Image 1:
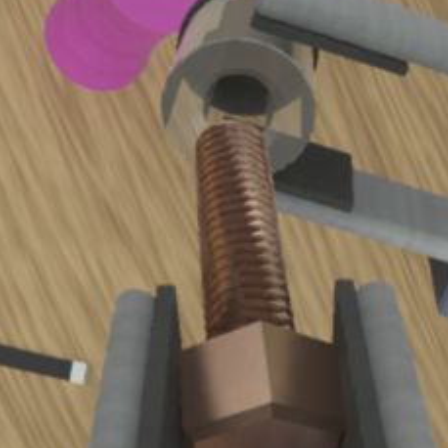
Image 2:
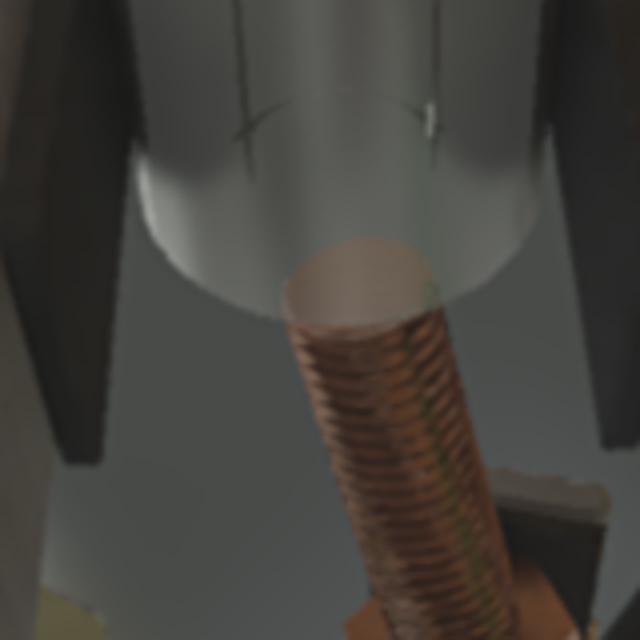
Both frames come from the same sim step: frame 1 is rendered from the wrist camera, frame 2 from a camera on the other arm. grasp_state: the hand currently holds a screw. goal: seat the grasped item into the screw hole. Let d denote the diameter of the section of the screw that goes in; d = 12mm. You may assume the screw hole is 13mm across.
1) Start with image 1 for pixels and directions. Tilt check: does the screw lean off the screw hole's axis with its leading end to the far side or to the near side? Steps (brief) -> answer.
If it were straight, the screw would be seen about 27° from end-on
It's seen about 40° from end-on
Its tail end leans 40 - 27 = 13° to the far side, so its leading end points to the near side
Answer: near side
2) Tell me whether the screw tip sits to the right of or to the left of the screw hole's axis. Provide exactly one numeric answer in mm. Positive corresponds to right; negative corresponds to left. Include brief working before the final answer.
Leading end at [230, 146], screw hole at [237, 112]
Gap along the axis ≈ 12.2 mm
Pushed straight in, it lands at [235, 116]
Its miss has a component of 2.1 px left
Scale that way ≈ 5.68 px/mm
Offset = 2.1 / 5.68 = 0.4 mm
Answer: -0.4
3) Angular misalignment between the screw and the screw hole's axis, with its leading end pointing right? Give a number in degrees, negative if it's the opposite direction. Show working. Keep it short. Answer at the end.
Leading end at [230, 146]
50 mm back along its center line: [260, 419]
If it were straight, that would be at [197, 355]
The difference has a component of 74.5 px right
At about 8.84 px/mm, that's 74.5 / 8.84 = 8.4 mm
Its tail end leans asin(8.4 / 50) = 10° that way, so its leading end points left
Answer: -10
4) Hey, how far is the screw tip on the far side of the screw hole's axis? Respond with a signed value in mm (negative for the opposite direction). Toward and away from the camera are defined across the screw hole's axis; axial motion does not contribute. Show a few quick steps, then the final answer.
Image 1: leading end at [230, 146], screw hole at [237, 112]
Image 2: leading end at [355, 283], screw hole at [341, 175]
Let g be the gap along the axis, d the offset away from image 1's camera, and s the offset to the right in image 1
s ≈ -0.4 mm
In image 1 it looks 5.7 mm out along the axis: 0.41 g + 0.91 d = 5.7
In image 2 it looks 8.2 mm out along the axis: 0.69 g + 0.09 d + 0.72 s = 8.2
Solving: g = 12.2 mm, d = 0.8 mm
Answer: 0.8
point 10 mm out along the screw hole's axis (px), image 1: [233, 137]
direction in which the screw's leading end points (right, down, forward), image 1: [-0.11, -0.68, 0.72]
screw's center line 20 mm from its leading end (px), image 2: [407, 463]
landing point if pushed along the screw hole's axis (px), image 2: [353, 172]
